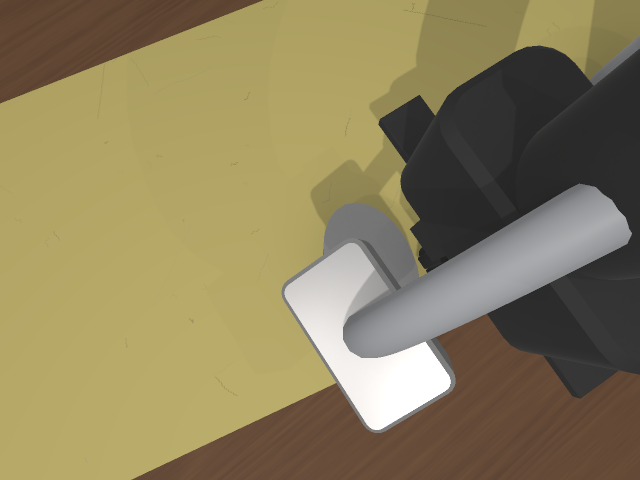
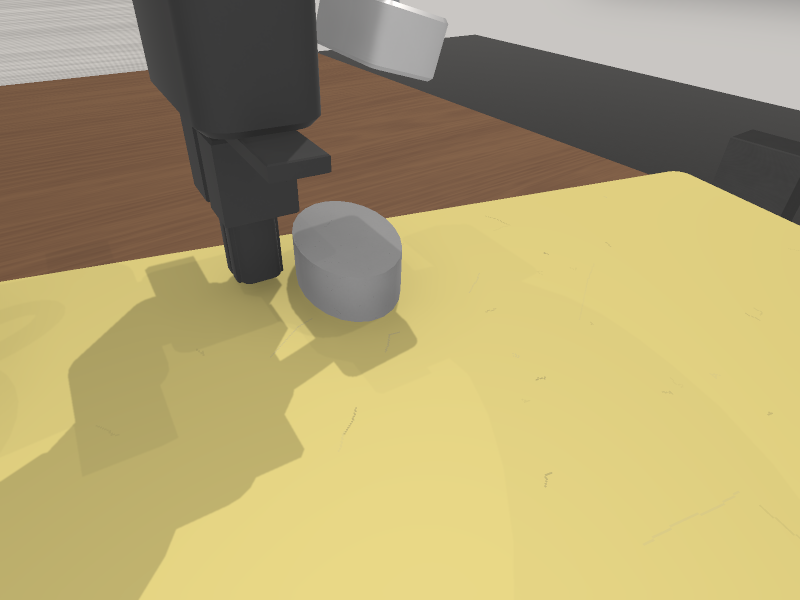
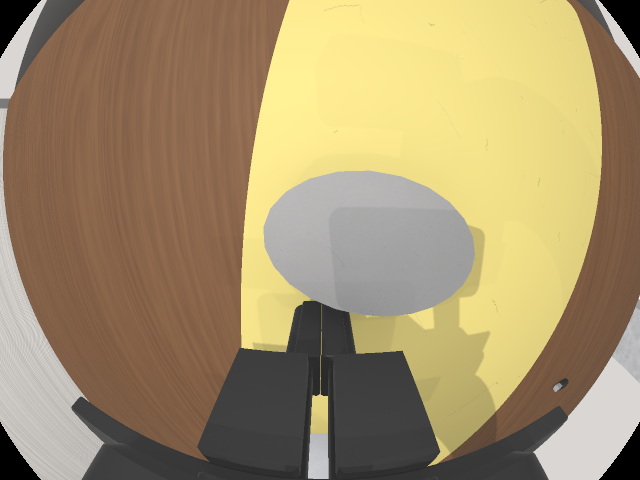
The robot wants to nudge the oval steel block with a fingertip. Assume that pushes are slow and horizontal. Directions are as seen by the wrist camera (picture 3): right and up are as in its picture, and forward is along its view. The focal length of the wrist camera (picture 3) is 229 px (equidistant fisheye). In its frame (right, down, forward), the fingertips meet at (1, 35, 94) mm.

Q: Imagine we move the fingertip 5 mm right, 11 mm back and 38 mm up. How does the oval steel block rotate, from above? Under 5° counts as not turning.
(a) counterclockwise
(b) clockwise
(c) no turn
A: b

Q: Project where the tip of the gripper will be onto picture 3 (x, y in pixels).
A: (334, 230)

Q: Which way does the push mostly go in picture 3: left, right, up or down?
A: up

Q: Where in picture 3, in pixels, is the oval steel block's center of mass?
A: (374, 241)
